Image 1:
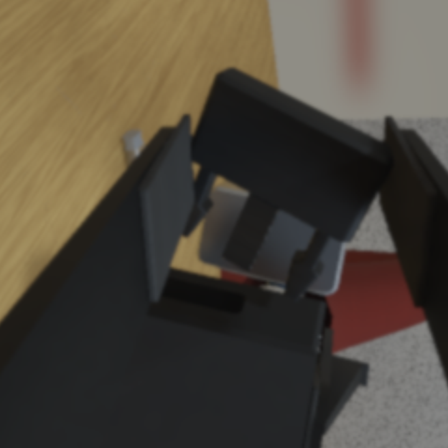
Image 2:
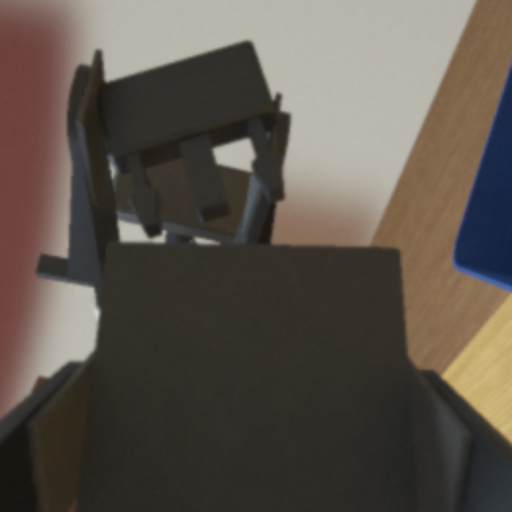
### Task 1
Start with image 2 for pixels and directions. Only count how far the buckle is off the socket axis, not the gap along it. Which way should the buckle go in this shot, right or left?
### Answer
It should go right.
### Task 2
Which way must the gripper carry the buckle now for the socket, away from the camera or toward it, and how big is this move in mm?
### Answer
Away from the camera, 2.8 mm.
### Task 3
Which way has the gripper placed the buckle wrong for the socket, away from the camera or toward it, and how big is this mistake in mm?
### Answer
Toward the camera, 2.8 mm.
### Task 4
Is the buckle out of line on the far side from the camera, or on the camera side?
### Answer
On the camera side, 2.8 mm.
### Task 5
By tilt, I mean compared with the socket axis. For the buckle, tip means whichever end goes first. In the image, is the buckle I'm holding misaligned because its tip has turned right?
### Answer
Yes
